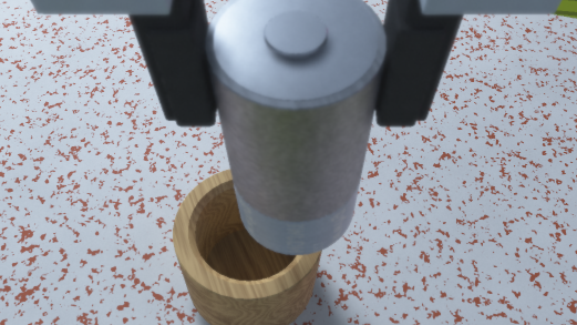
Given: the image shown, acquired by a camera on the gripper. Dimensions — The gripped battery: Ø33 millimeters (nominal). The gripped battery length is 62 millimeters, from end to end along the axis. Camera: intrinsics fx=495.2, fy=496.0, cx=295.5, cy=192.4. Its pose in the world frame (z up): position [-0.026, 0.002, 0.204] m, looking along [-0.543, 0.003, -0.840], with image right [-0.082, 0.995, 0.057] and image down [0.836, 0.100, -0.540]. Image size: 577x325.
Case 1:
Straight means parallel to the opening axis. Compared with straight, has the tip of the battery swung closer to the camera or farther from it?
farther
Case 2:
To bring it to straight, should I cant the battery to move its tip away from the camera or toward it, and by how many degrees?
Tip toward the camera, 2.4°
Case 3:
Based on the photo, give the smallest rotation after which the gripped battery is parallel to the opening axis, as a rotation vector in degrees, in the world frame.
[-3, -3, 0]
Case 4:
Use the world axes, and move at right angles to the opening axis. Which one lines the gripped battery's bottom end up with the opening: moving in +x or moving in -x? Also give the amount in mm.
-x, 2.0 mm
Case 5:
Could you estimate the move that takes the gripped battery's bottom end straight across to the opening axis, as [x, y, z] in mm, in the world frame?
[-2.0, -14.3, 0.0]
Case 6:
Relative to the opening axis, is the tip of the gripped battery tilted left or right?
right
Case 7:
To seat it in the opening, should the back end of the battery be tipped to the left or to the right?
right
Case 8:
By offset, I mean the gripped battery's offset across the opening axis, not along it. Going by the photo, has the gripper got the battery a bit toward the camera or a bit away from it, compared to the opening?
A bit toward the camera, 3.1 mm.
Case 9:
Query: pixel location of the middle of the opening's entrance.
(249, 227)
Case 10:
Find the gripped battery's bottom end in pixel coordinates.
(296, 202)
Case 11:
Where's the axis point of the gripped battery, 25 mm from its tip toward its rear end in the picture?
(296, 152)
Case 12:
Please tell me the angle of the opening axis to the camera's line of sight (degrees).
28.7°
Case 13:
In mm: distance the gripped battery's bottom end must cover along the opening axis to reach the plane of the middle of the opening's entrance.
21.4 mm
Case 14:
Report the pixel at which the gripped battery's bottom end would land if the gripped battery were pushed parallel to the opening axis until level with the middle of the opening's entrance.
(292, 237)
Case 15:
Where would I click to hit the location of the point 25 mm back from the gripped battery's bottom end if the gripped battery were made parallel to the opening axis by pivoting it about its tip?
(302, 148)
